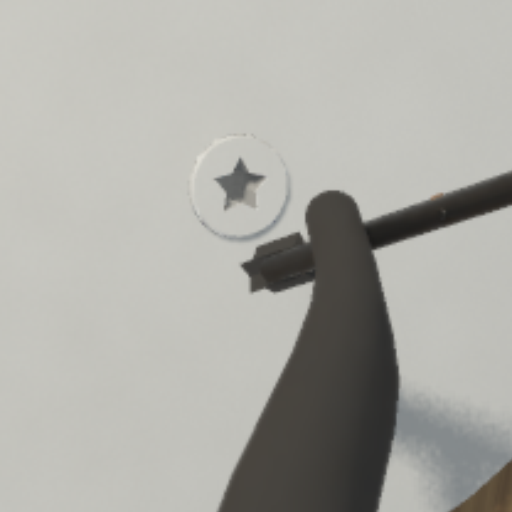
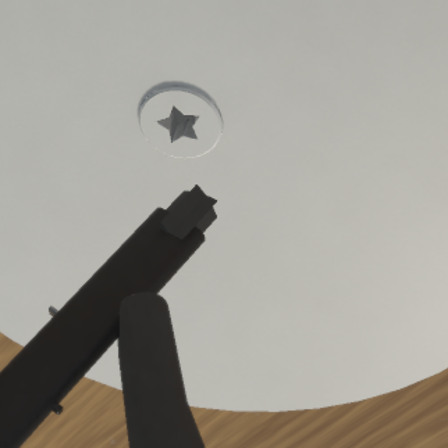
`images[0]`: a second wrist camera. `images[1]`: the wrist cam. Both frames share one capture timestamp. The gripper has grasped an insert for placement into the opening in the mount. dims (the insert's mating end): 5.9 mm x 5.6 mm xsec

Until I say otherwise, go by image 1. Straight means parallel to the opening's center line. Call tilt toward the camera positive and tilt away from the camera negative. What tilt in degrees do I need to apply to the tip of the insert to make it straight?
-12°
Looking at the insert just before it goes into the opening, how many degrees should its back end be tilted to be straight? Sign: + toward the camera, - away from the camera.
+12°
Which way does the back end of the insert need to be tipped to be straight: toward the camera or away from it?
The back end needs to be tipped toward the camera.
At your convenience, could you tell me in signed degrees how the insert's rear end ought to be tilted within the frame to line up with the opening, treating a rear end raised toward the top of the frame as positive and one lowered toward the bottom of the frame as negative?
-24°
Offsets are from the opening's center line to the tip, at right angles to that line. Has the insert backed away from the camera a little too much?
No
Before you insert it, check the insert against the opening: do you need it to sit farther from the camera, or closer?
Farther
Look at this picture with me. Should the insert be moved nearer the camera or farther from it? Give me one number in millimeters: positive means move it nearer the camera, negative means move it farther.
-3.1 mm
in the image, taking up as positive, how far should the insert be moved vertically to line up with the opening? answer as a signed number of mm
+9.3 mm
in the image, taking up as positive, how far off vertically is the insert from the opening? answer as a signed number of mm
-9.3 mm
